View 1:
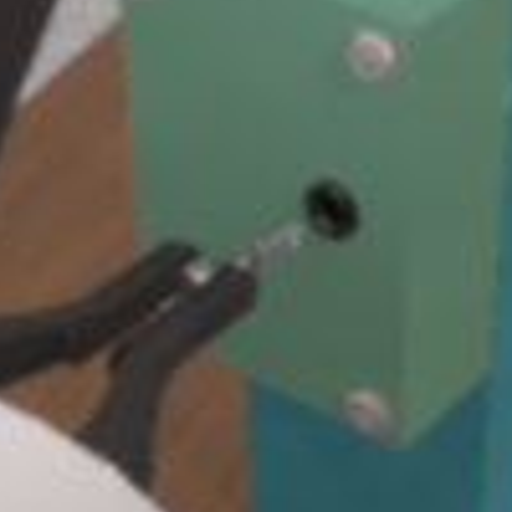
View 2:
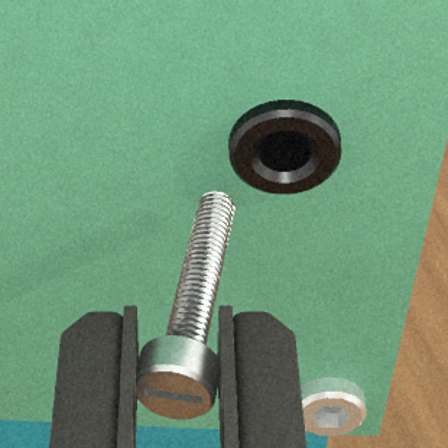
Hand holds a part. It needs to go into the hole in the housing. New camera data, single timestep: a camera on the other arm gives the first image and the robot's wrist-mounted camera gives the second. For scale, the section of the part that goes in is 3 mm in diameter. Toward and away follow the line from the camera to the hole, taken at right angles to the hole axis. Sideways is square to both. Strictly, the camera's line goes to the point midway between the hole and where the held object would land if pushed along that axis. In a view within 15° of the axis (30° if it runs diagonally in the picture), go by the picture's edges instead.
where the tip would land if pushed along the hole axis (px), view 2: (217, 200)
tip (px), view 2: (217, 203)

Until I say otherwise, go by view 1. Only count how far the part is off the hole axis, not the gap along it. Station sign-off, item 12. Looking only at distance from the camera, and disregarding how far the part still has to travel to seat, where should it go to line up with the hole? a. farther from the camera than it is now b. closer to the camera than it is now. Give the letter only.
b

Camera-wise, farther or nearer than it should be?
Farther

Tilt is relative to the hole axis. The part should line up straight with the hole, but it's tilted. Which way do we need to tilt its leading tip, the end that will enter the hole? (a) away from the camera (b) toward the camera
a

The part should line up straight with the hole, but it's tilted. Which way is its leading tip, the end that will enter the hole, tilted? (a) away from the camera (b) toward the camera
b
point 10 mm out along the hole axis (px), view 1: (280, 246)
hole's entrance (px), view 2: (285, 156)
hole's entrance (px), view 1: (327, 213)
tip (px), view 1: (296, 232)
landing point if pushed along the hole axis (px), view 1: (298, 231)

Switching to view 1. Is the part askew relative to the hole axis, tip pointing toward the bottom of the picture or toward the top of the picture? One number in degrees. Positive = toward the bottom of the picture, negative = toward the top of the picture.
+6

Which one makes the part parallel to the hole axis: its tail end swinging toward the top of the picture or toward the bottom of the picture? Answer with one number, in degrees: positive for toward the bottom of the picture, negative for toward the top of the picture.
+6
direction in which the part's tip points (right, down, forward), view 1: [0.67, -0.38, 0.63]
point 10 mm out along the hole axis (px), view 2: (290, 250)
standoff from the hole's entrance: 0.4 mm
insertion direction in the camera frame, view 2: [0.03, -0.64, 0.77]

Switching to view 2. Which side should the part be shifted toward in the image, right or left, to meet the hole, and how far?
Right, 5.4 mm

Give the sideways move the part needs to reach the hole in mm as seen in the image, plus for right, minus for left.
+5.4 mm

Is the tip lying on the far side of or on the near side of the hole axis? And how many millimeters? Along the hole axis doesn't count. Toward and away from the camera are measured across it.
4.5 mm to the far side

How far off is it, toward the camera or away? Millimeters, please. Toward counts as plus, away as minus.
-4.5 mm

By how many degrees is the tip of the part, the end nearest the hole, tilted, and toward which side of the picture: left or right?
9° to the right

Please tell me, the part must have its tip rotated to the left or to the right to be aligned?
To the left.
